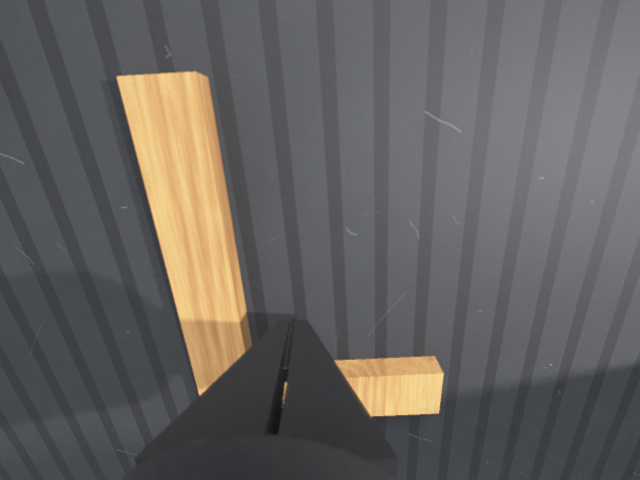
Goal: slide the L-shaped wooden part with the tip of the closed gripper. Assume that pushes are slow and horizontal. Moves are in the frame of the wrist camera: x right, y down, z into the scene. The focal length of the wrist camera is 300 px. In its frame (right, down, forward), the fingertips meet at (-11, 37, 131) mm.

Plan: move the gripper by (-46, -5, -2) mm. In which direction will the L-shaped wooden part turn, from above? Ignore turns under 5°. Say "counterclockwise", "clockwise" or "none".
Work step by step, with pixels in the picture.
The push goes from (293, 324) to (186, 314).
In the picture, it goes mostly left.
The center of mass is at (263, 324).
The push's line passes through the center of mass.
Pushing left, through the center of mass, slides it with almost no turn.
Answer: none

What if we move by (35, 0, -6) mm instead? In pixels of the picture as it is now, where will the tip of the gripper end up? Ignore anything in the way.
(376, 328)
